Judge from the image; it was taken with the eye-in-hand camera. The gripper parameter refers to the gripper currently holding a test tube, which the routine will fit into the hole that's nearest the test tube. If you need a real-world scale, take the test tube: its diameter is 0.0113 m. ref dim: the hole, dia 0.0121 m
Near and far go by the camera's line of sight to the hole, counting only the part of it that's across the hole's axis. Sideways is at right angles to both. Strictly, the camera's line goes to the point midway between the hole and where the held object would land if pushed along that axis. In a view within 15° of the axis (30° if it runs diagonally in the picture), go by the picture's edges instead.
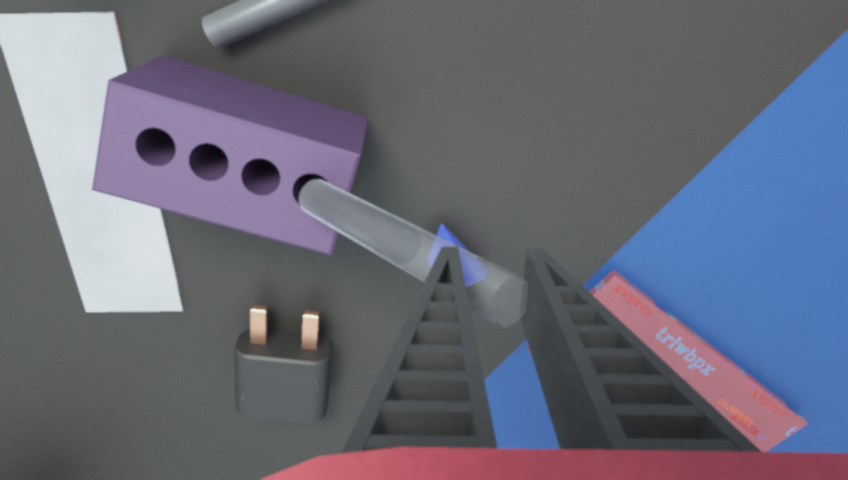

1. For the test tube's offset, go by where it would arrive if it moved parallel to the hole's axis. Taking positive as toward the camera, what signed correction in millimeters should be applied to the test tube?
-1 mm
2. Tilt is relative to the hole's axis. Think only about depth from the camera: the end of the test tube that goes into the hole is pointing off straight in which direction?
Away from the camera
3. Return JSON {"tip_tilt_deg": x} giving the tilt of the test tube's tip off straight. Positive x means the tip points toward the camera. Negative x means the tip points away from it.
{"tip_tilt_deg": -15}
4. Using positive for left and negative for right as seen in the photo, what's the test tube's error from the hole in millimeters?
-1 mm
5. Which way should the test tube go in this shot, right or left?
It should go left.
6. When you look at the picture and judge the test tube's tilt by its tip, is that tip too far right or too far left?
The tip is too far left.
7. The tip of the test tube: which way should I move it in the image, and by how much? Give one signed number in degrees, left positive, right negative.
-31°
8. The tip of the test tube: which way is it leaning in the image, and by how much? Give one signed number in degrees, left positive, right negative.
31°
